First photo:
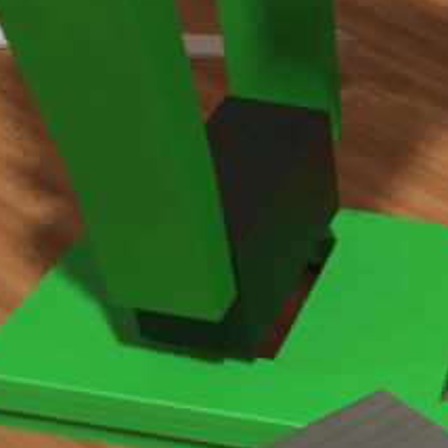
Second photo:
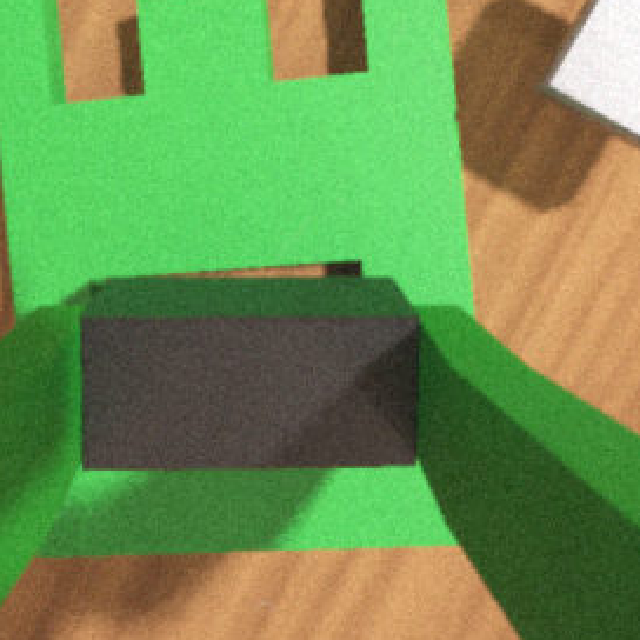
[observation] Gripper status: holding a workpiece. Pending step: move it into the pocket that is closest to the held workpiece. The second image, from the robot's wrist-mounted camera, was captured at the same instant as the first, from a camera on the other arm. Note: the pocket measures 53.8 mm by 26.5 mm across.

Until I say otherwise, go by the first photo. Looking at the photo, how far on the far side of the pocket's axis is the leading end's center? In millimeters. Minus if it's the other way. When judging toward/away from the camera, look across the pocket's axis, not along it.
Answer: -6.1

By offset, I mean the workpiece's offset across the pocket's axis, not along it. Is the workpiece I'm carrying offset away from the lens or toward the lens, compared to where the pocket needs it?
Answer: It's offset toward the lens.

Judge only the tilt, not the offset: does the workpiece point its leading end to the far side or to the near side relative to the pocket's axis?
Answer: far side

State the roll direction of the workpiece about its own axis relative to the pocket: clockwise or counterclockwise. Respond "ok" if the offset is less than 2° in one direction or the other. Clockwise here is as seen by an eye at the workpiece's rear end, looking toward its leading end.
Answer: clockwise

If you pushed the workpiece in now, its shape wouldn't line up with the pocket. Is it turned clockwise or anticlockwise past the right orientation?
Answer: It's turned clockwise past it.

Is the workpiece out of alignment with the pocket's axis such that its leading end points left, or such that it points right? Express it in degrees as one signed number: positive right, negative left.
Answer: +8

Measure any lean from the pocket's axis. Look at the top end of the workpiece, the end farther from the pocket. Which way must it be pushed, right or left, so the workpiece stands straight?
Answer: Right
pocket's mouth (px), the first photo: [250, 285]
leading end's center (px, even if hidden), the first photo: [247, 270]
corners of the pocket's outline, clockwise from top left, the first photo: [228, 220], [338, 239], [275, 360], [146, 339]
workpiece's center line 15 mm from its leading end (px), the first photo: [237, 214]
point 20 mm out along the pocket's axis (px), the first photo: [251, 206]
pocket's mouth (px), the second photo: [229, 337]
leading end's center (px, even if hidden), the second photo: [251, 339]
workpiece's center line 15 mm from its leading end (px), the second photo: [251, 367]
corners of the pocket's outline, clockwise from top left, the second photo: [89, 279], [361, 259], [374, 399], [101, 413]
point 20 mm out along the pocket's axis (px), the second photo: [204, 364]
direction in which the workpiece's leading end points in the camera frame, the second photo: [-0.05, -0.10, 0.99]
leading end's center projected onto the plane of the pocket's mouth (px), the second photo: [259, 330]
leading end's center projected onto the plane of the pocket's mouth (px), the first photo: [246, 299]
